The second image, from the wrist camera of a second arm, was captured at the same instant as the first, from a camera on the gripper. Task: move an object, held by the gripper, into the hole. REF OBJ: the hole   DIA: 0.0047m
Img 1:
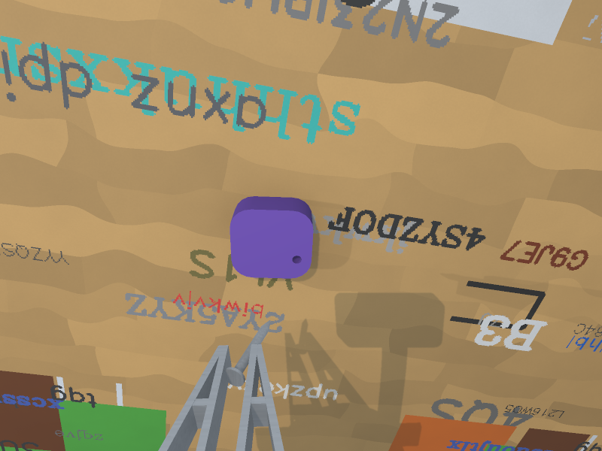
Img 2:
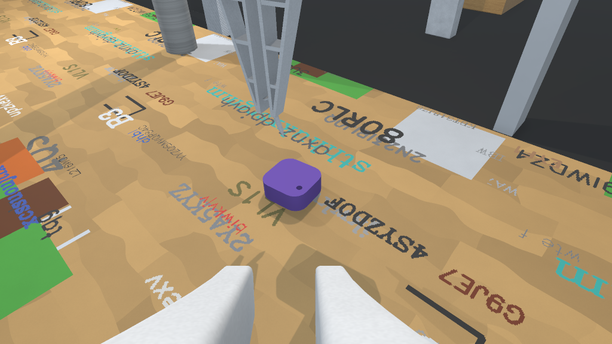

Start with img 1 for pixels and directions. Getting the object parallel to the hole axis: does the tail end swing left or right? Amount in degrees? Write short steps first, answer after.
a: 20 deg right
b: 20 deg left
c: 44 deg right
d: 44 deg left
Leading end at x=270, y=320
20 mm back along its center line: x=247, y=356
If it were straight, that would be at x=266, y=359
The difference has a component of 19.9 px left
At about 2.84 px/mm, that's 19.9 / 2.84 = 7.0 mm
Its tail end leans asin(7.0 / 20) = 20° that way, so its leading end points right
So: a
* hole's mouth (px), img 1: x=296, y=259
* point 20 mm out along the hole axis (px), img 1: x=297, y=283
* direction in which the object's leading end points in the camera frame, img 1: [0.34, -0.43, 0.84]
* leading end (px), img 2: x=283, y=136
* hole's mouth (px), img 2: x=299, y=187
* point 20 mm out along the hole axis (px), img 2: x=298, y=167
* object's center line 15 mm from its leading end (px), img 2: x=276, y=116
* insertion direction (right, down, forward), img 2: [0.03, 0.76, 0.65]
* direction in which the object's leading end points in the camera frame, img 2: [0.32, 0.83, 0.45]
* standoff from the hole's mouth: 44.6 mm
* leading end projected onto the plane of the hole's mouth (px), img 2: x=287, y=183
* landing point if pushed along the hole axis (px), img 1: x=275, y=260
